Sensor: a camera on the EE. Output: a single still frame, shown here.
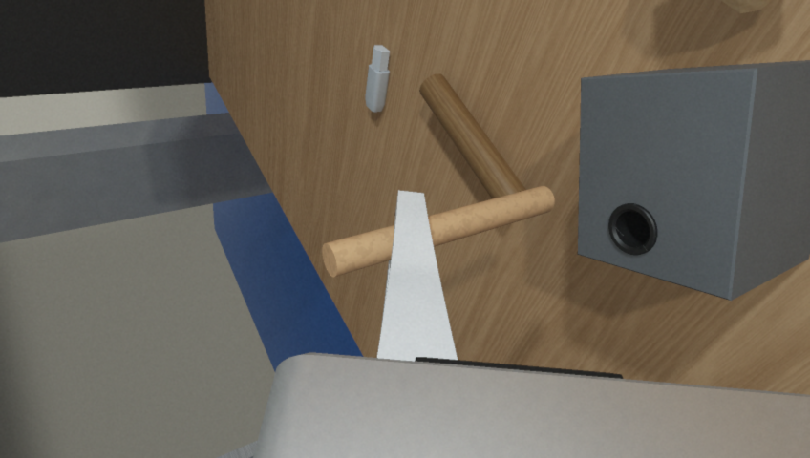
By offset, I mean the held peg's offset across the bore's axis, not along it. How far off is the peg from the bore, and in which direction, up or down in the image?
19 mm up

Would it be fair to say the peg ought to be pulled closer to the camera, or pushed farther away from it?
pulled
